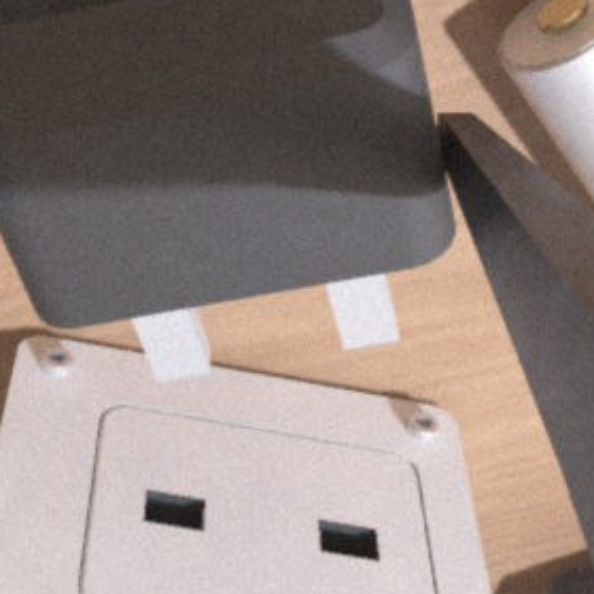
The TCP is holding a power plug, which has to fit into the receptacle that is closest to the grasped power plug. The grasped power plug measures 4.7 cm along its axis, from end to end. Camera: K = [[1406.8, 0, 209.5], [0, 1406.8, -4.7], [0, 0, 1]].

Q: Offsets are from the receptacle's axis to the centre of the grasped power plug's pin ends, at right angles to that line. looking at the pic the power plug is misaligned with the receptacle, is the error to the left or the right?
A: to the left

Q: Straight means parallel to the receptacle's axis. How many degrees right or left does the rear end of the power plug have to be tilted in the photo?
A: 22° right.

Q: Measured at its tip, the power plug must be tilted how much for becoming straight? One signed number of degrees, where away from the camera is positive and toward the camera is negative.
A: -16°

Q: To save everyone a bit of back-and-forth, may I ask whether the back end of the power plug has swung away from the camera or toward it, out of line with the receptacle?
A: Toward

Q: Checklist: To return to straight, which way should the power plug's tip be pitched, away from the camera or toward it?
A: The tip should be pitched 16° toward the camera.
